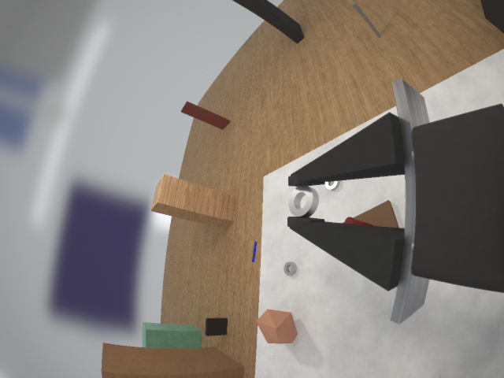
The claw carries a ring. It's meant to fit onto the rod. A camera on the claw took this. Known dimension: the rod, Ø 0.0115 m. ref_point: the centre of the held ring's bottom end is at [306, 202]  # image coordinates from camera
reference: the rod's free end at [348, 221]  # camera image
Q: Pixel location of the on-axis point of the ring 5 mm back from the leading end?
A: [302, 201]

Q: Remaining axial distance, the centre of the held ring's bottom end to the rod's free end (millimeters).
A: 80.6 mm

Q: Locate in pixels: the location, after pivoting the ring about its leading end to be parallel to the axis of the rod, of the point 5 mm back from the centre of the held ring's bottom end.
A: [302, 201]

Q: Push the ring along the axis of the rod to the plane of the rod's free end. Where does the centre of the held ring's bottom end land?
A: [354, 219]

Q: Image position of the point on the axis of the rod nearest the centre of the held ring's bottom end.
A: [299, 206]

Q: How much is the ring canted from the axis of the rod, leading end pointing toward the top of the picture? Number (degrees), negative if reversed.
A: 0

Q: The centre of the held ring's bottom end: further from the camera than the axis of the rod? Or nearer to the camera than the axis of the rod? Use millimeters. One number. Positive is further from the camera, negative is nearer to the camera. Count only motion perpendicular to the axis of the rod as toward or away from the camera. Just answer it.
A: -6.3

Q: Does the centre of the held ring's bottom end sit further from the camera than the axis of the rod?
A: No

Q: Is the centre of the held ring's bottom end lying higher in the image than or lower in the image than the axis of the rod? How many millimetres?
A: 4.6 mm higher
